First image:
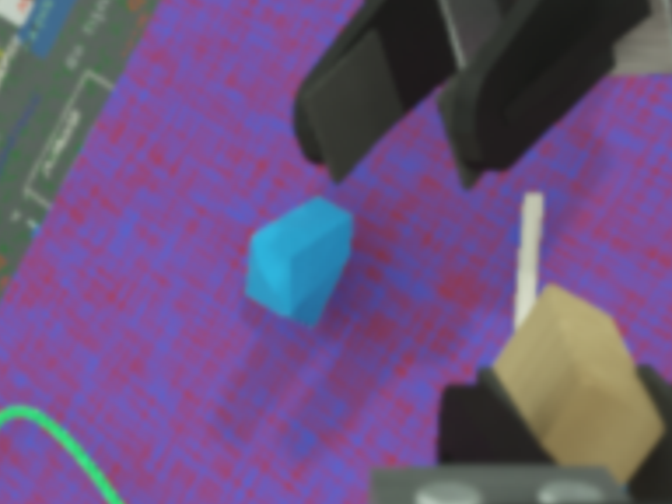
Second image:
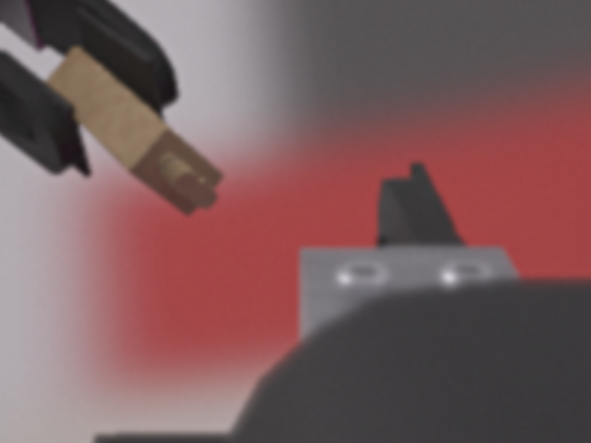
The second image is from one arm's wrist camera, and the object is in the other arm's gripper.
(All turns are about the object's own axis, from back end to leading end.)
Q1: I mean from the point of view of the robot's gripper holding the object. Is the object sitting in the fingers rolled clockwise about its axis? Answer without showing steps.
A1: Yes
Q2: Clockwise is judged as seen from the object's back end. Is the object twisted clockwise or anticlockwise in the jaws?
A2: Clockwise
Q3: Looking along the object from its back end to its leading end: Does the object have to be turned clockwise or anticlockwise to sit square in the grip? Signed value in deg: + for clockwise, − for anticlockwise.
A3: -28
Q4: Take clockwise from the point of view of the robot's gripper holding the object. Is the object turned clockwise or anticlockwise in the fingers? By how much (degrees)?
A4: 28° clockwise
